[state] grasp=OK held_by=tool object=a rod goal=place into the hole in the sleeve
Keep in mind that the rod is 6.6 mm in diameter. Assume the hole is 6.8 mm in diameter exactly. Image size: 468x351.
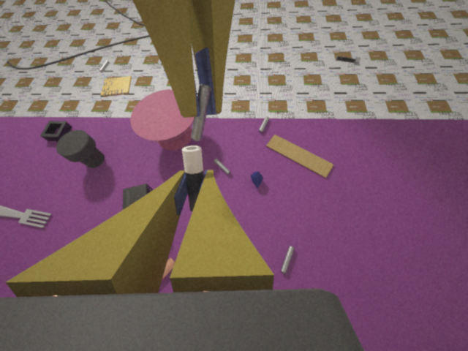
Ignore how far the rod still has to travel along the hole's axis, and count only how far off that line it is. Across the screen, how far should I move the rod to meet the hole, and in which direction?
3.2 mm to the left

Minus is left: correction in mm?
-3.2 mm

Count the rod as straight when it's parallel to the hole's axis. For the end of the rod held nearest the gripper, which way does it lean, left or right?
right

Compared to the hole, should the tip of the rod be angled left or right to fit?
Right.

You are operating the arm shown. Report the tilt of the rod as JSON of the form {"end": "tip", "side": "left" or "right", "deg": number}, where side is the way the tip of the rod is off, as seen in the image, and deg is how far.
{"end": "tip", "side": "left", "deg": 14}
